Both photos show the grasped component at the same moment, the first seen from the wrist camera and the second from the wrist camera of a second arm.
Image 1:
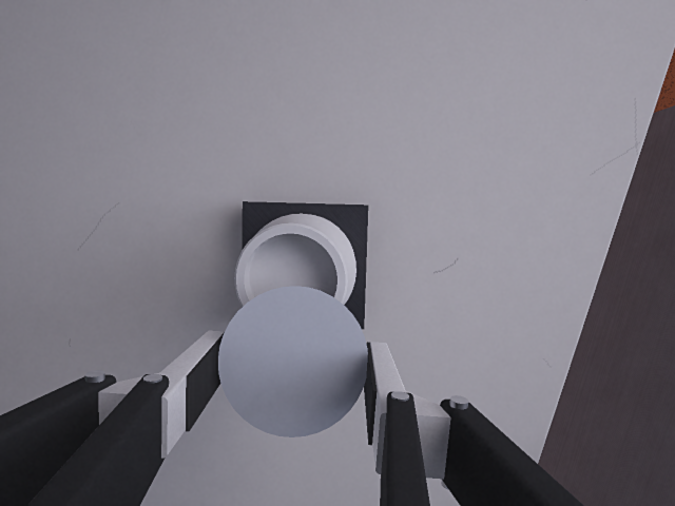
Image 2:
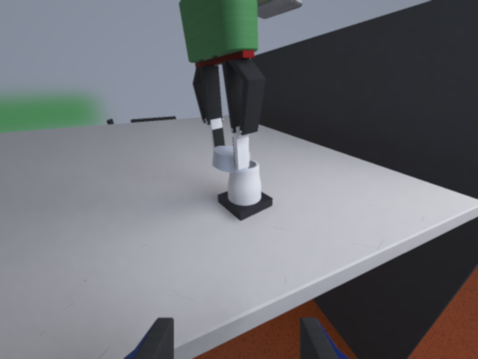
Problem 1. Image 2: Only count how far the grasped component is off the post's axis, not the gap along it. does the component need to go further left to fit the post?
no
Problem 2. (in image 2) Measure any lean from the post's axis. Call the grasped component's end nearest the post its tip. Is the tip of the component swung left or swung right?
It's swung left.
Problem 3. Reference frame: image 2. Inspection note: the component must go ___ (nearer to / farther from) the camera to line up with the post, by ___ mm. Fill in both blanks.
Farther from, 18 mm
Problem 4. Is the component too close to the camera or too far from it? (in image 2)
Too close
